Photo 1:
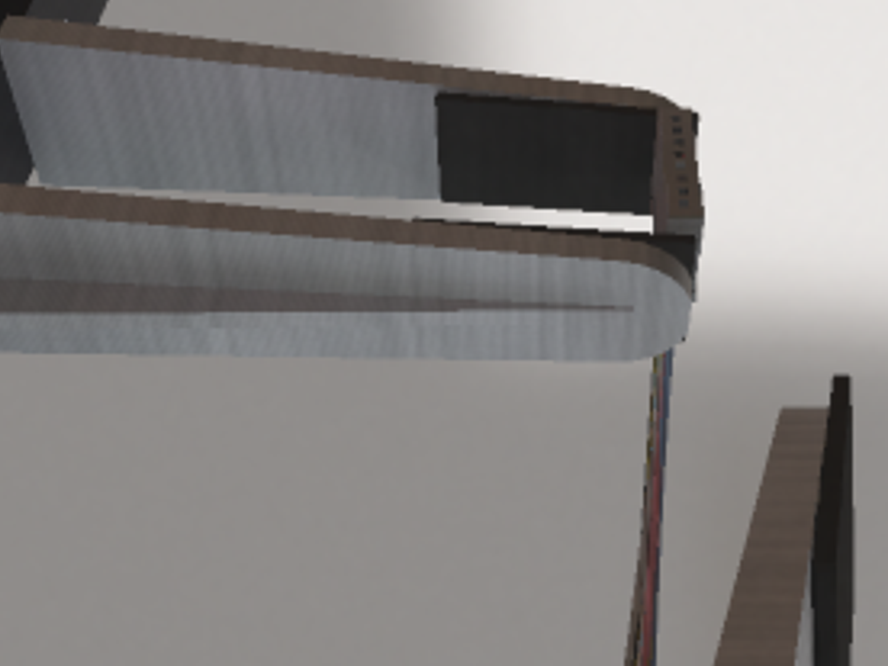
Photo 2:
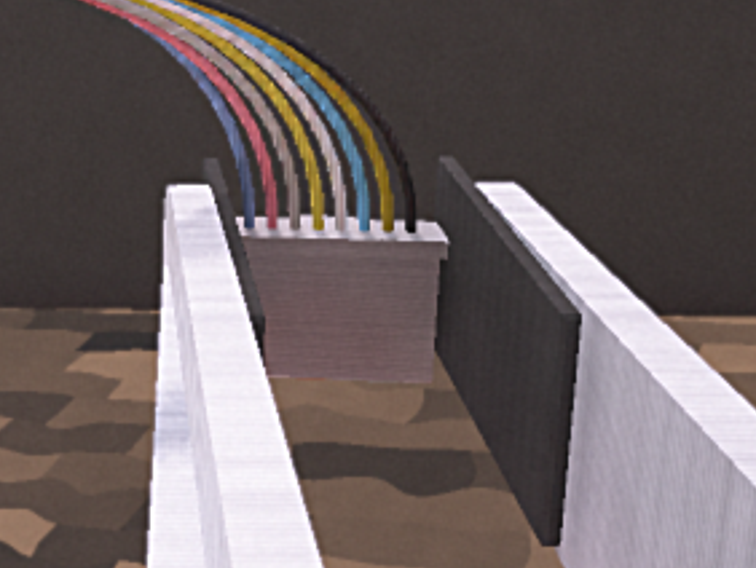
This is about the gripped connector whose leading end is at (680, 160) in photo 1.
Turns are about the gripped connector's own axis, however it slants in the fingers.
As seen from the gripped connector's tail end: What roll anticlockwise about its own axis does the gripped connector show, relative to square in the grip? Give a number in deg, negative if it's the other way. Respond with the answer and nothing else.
-5.0
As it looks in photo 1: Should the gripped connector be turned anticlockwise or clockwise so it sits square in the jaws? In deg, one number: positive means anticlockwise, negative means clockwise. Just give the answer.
-5.0
